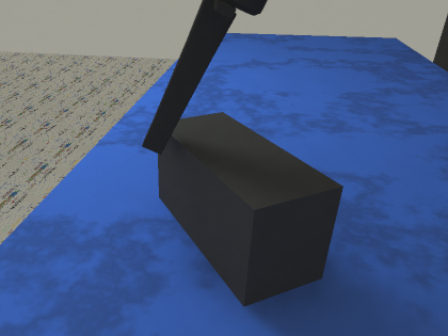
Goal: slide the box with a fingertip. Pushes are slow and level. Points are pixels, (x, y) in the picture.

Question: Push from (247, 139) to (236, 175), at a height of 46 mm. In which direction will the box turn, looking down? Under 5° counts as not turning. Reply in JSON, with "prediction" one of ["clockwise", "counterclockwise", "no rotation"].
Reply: {"prediction": "counterclockwise"}
